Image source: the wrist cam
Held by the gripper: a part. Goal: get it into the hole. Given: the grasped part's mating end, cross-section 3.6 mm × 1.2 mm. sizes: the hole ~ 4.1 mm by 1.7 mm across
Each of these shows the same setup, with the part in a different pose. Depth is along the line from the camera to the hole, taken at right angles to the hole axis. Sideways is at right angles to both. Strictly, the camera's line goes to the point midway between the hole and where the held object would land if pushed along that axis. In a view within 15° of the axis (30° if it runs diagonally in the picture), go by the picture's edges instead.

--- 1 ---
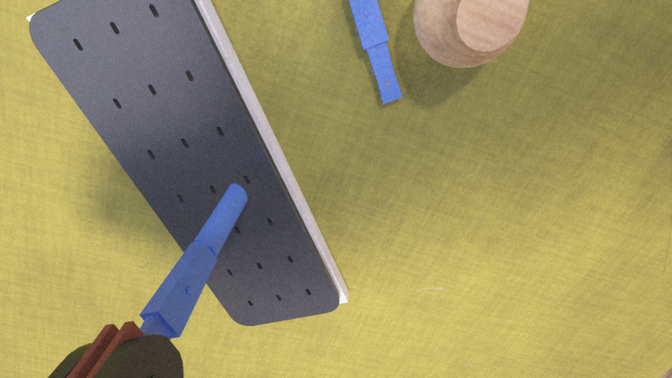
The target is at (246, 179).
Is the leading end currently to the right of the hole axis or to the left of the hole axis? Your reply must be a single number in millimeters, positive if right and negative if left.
0
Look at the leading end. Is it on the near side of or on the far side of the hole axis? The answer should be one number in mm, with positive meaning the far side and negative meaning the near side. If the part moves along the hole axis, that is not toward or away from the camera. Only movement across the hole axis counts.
0
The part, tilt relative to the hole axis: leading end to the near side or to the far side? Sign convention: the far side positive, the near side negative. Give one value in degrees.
0
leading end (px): (243, 185)
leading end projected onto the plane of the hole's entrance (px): (246, 179)
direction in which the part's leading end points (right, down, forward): [0.09, -0.53, 0.84]
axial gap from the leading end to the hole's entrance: 5 mm

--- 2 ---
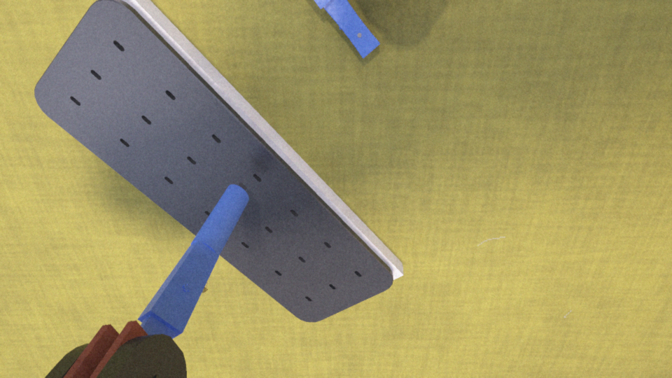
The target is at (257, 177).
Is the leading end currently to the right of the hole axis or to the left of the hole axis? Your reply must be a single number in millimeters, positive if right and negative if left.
-3
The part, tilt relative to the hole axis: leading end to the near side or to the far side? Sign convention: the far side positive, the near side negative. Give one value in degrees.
2
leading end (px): (243, 185)
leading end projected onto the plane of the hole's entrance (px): (248, 177)
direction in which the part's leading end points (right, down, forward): [0.09, -0.53, 0.84]
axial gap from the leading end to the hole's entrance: 6 mm

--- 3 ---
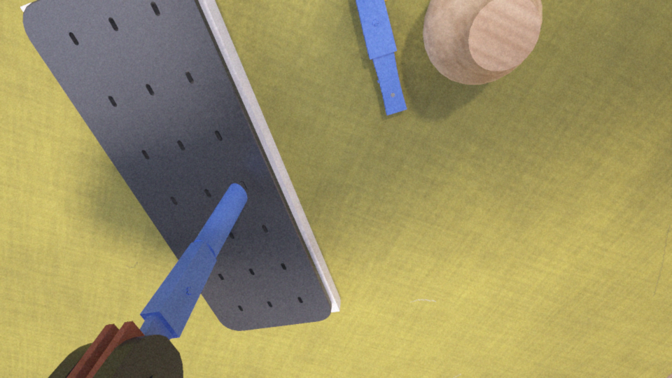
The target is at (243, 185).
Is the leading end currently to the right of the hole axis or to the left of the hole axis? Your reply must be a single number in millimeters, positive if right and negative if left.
0
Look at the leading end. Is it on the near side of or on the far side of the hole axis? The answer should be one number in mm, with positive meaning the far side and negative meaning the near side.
0
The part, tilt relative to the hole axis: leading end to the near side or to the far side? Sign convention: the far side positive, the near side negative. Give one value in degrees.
0
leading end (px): (243, 185)
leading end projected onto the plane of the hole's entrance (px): (243, 185)
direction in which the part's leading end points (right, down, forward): [0.09, -0.53, 0.84]
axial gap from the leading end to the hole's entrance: 0 mm

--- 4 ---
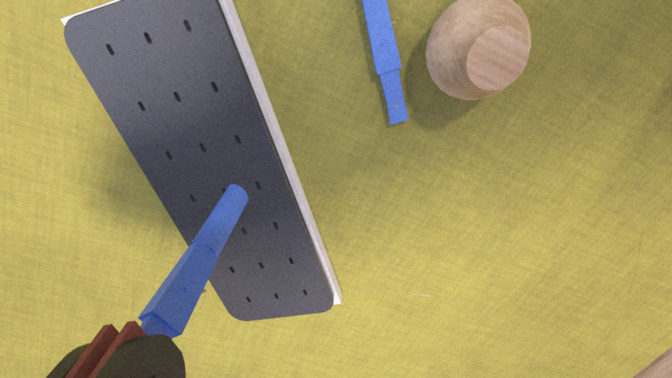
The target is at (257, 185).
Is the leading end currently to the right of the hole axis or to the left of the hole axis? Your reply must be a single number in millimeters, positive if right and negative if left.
-5
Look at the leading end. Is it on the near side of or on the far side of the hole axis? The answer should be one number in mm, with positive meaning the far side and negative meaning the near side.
-5
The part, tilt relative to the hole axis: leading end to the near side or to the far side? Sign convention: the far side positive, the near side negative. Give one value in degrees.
0
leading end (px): (243, 185)
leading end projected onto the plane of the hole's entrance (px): (252, 170)
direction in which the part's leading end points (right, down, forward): [0.09, -0.53, 0.84]
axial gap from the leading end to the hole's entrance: 12 mm

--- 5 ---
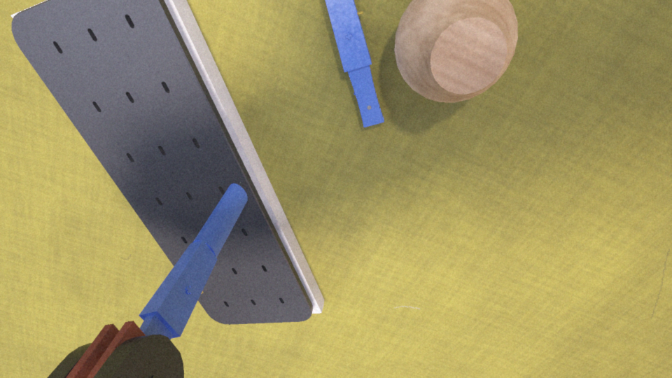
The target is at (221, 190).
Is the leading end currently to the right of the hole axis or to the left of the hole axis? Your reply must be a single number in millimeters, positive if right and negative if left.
5
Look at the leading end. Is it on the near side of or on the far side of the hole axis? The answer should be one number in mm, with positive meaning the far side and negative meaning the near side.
-9
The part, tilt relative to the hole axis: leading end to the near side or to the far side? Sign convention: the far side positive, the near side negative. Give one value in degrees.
5
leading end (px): (243, 185)
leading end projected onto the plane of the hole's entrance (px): (243, 185)
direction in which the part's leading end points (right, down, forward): [0.09, -0.53, 0.84]
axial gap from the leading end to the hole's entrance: 0 mm

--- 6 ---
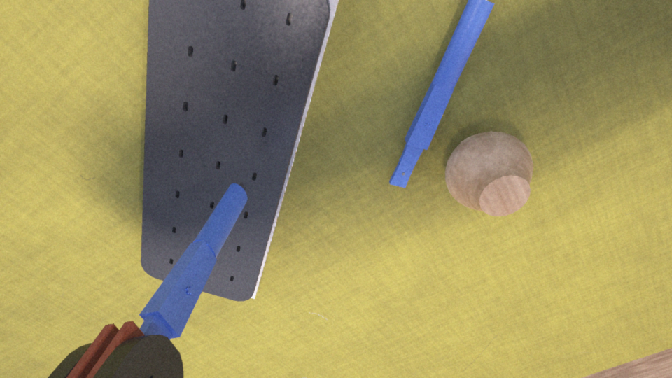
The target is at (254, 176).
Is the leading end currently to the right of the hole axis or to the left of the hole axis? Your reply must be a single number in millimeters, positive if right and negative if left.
-2
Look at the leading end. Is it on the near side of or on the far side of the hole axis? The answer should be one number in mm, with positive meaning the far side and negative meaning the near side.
-4
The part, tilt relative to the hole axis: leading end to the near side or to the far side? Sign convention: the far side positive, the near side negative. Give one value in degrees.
0
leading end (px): (243, 185)
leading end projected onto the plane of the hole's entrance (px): (253, 168)
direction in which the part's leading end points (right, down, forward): [0.09, -0.53, 0.84]
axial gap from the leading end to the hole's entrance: 14 mm

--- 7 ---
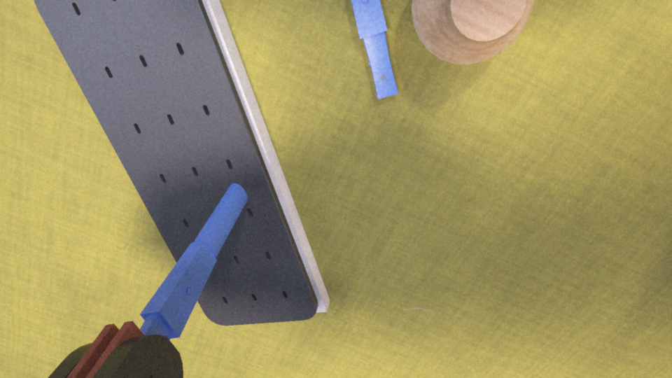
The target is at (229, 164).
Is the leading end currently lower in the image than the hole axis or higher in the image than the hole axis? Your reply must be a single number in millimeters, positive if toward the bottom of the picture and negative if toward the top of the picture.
9
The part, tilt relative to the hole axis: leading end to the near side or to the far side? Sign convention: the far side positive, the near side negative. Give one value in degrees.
1
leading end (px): (243, 185)
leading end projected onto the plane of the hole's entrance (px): (244, 184)
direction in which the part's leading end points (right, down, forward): [0.09, -0.53, 0.84]
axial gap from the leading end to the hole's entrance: 2 mm

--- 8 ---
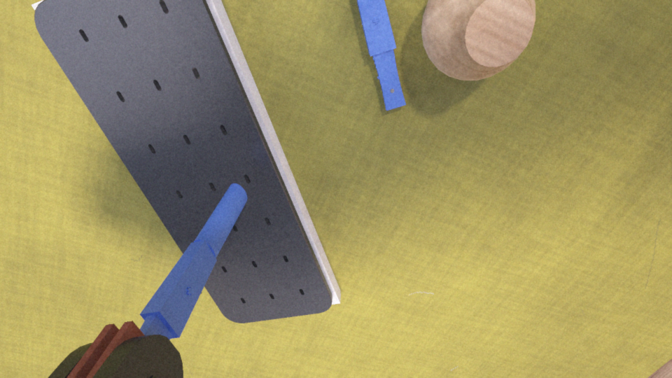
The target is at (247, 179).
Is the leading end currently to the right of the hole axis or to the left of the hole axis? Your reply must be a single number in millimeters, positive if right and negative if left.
0
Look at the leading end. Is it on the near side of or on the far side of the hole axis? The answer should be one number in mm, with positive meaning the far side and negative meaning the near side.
0
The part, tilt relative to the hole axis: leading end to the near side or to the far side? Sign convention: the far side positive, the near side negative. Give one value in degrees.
0
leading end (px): (243, 185)
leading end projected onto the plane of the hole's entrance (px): (247, 179)
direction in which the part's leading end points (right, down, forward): [0.09, -0.53, 0.84]
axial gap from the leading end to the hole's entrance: 5 mm
